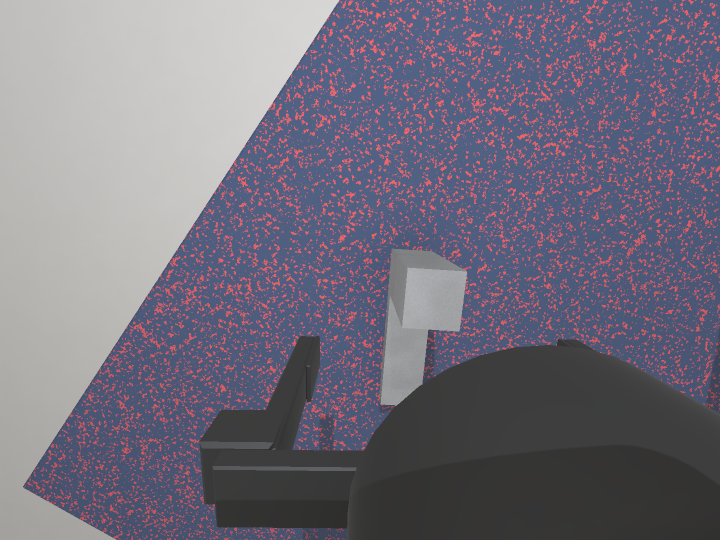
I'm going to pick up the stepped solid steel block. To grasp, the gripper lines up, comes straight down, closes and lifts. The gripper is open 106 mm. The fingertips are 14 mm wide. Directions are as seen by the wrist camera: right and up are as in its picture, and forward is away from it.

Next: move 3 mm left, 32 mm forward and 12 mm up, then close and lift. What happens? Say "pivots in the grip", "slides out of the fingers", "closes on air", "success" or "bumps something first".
success

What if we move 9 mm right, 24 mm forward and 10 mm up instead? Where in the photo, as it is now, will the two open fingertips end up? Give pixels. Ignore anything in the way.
(342, 319) and (544, 322)

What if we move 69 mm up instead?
(319, 197) and (555, 201)

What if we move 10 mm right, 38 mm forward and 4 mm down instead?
(345, 342) and (532, 344)

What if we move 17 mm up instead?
(319, 313) and (555, 317)

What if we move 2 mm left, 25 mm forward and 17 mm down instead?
(322, 370) and (523, 372)

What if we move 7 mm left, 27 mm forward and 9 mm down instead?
(313, 355) and (512, 358)

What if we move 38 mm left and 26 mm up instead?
(234, 293) and (470, 296)
